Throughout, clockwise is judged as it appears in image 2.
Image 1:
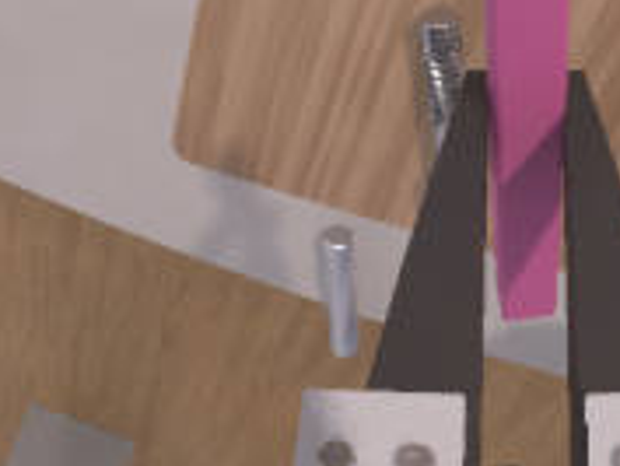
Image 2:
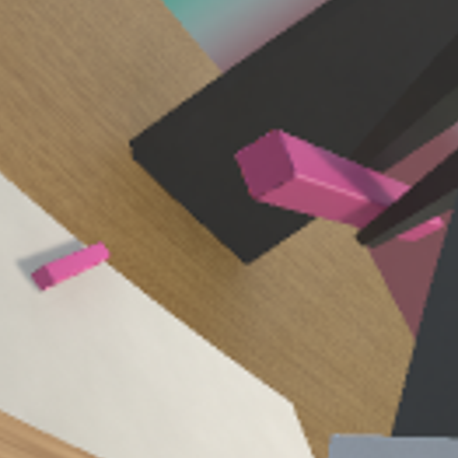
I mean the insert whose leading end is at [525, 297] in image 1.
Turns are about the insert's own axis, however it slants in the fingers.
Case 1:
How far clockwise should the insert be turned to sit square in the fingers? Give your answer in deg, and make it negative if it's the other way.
-9
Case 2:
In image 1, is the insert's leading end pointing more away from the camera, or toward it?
Away
